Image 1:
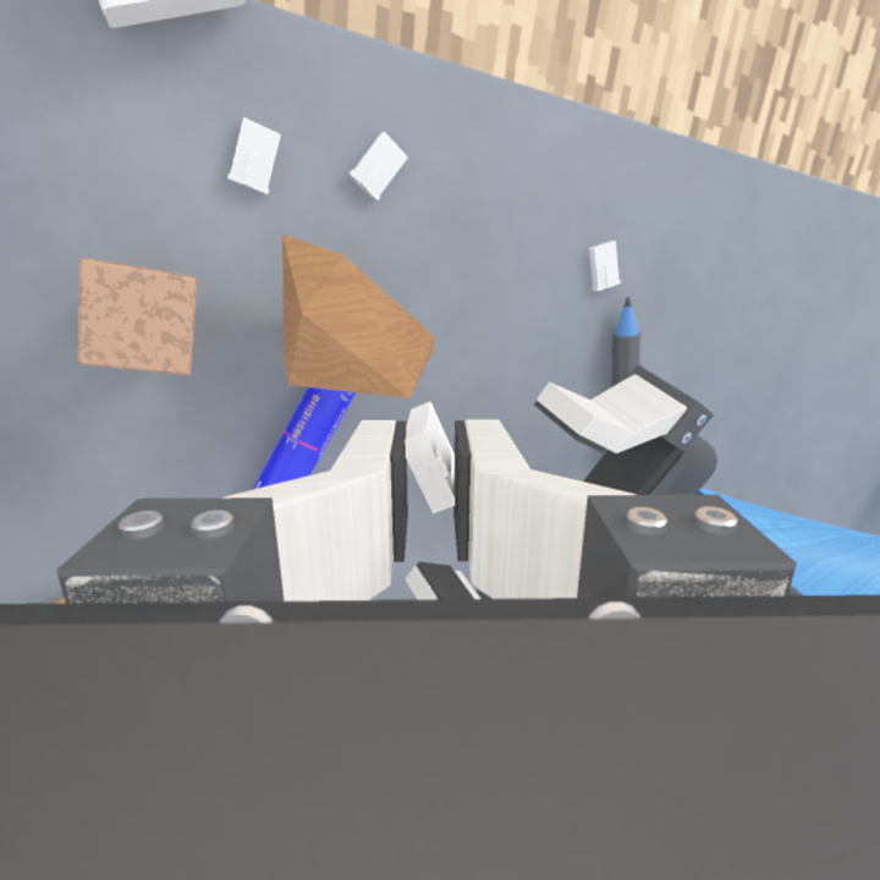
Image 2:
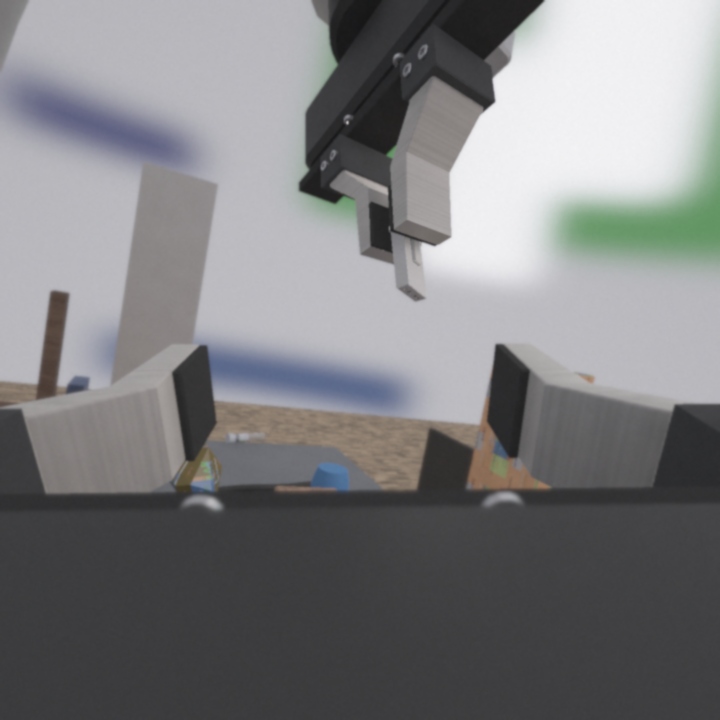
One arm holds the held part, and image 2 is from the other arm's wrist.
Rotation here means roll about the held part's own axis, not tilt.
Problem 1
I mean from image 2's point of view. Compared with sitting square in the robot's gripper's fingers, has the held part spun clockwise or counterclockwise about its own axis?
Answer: Clockwise
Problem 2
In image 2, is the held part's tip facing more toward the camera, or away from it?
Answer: Toward
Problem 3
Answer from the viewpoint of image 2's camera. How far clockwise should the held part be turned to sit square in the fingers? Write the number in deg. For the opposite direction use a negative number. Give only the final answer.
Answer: -23.4
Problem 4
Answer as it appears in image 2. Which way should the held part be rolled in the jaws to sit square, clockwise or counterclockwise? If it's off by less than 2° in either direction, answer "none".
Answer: Counterclockwise
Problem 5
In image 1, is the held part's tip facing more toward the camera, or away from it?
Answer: Away
